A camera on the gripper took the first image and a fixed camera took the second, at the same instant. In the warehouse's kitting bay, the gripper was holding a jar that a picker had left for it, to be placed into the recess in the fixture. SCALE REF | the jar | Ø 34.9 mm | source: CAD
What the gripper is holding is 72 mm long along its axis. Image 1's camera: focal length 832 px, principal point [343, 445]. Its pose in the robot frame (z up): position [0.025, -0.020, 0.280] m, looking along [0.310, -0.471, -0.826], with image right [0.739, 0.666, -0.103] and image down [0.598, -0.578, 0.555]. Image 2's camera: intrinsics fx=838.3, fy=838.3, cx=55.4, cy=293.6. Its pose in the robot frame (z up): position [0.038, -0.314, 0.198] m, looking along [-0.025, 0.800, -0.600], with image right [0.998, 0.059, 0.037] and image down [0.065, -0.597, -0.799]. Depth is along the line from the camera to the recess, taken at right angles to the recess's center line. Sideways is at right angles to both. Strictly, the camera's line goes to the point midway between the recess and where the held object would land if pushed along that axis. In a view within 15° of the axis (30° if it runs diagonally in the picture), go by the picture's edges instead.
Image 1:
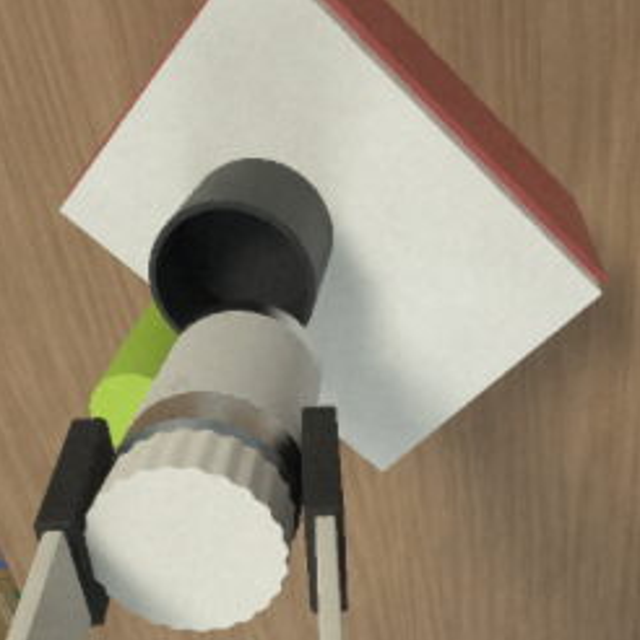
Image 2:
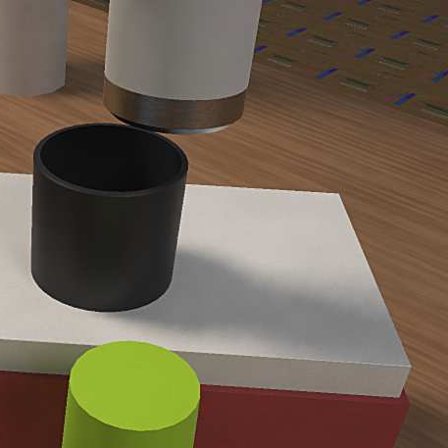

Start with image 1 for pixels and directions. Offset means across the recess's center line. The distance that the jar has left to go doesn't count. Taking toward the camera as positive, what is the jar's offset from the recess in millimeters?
-9 mm
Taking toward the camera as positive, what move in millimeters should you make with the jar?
9 mm
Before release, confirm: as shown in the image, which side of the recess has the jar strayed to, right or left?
Right
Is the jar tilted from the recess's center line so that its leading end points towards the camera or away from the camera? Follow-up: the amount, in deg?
Away, 5°
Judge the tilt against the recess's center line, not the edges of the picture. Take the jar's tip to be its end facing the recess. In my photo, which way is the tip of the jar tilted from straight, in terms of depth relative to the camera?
Away from the camera
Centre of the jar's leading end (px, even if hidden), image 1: [248, 367]
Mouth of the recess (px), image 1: [231, 285]
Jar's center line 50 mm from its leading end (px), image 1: [210, 480]
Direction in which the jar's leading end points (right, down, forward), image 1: [0.04, -0.50, 0.87]
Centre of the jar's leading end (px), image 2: [171, 112]
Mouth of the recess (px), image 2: [110, 156]
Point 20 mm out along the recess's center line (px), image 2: [116, 85]
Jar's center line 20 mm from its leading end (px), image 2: [181, 31]
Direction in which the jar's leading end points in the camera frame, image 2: [-0.04, 0.85, 0.52]
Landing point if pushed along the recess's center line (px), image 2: [164, 169]
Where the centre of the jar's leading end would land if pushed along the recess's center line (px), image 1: [261, 336]
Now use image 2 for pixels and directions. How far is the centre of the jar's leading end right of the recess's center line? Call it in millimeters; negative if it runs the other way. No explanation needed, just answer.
+14
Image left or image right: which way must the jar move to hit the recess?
Image left
